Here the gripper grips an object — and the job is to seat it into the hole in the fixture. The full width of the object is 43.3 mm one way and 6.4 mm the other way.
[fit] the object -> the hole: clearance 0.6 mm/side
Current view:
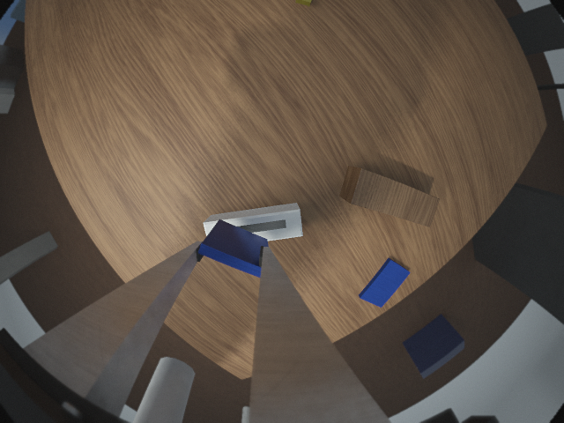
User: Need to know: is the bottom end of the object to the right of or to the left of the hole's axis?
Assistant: left

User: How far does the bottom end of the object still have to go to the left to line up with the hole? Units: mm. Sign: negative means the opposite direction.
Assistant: -14

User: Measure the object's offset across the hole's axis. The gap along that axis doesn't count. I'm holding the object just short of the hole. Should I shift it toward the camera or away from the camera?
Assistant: I should shift it toward the camera.

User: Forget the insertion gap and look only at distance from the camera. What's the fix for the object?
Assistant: Move it toward the camera.

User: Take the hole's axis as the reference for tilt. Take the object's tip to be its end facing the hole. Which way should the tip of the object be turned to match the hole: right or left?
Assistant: Right

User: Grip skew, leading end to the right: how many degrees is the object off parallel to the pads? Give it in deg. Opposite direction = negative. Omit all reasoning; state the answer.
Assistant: -4

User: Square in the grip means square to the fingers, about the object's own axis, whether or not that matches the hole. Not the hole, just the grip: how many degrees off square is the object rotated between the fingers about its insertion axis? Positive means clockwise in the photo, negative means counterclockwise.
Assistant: 20°

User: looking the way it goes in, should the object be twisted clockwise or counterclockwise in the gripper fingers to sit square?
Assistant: counterclockwise

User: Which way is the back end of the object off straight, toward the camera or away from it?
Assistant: Toward the camera, by 6°.

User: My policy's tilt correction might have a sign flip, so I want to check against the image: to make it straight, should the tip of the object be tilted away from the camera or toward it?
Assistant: The tip should be tilted toward the camera.

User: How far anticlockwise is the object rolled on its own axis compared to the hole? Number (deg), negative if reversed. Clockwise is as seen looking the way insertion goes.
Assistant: -33
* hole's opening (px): x=260, y=227
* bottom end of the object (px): x=242, y=232
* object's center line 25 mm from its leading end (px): x=239, y=242
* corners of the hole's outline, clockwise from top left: x=235, y=226, x=285, y=219, x=286, y=227, x=236, y=234
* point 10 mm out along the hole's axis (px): x=259, y=231
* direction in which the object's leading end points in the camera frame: [-0.12, -0.19, 0.98]
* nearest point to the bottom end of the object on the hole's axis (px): x=259, y=231
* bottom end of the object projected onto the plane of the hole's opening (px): x=243, y=228
